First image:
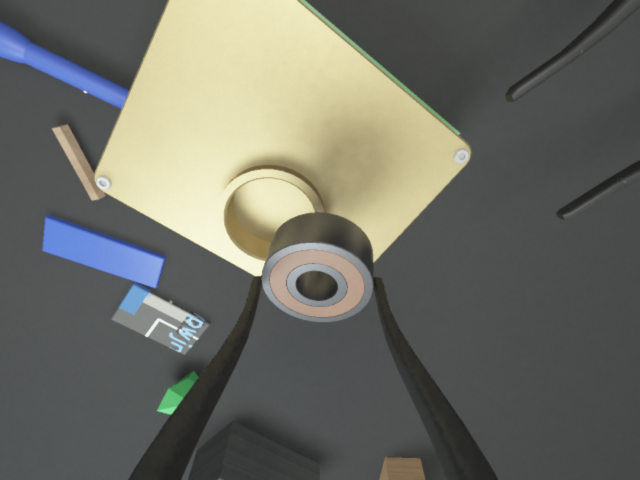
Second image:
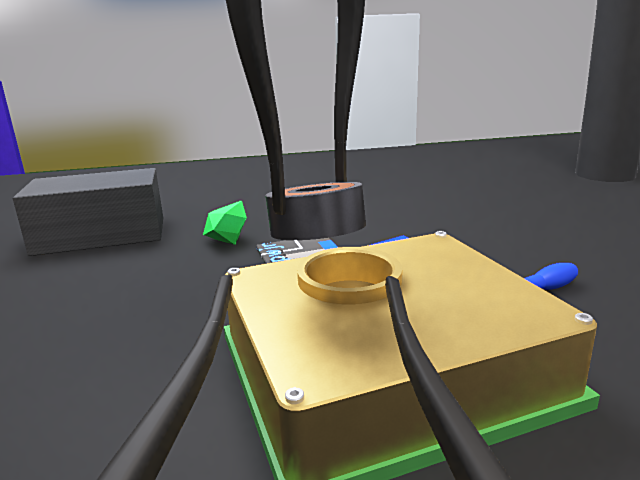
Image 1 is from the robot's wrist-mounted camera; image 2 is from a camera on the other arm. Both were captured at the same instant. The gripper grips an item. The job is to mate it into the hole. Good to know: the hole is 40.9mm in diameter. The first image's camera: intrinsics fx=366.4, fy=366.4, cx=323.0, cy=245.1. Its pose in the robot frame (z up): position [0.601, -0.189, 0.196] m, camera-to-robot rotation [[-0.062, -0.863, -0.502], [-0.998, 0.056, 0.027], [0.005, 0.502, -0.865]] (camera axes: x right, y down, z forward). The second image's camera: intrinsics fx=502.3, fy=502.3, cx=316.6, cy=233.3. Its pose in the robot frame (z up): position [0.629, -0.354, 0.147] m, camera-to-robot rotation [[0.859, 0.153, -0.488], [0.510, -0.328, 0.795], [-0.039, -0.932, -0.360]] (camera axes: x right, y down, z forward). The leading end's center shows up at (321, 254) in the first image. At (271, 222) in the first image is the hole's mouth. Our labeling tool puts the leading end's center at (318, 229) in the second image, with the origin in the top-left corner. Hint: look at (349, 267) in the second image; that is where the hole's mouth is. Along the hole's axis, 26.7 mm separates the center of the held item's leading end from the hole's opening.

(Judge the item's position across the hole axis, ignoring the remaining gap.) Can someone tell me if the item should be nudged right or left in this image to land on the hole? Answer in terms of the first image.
It should be nudged left.
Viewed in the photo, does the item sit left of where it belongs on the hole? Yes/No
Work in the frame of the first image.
No
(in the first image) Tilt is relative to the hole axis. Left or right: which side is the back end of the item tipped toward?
Left
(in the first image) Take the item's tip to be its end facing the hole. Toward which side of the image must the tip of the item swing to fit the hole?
Left
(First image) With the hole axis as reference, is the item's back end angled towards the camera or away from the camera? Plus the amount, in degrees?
away, 10 deg
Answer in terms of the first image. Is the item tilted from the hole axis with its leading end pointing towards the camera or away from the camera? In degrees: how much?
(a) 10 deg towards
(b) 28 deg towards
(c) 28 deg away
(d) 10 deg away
a
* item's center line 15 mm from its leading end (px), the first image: (317, 281)
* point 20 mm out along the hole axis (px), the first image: (265, 244)
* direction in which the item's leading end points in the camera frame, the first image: [0.10, -0.63, 0.77]
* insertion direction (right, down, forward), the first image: [0.00, -0.50, 0.86]
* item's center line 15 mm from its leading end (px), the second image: (314, 194)
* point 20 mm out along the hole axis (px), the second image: (348, 227)
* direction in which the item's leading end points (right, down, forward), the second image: [0.11, 0.98, 0.19]
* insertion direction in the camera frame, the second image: [0.04, 0.93, 0.36]
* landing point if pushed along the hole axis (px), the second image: (320, 285)
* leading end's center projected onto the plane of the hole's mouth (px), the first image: (321, 224)
